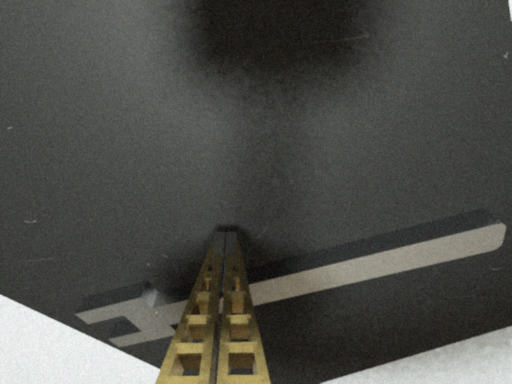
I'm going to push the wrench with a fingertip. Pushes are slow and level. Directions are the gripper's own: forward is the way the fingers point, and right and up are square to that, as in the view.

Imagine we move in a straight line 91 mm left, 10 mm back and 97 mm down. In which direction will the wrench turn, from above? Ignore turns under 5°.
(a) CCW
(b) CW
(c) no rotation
a
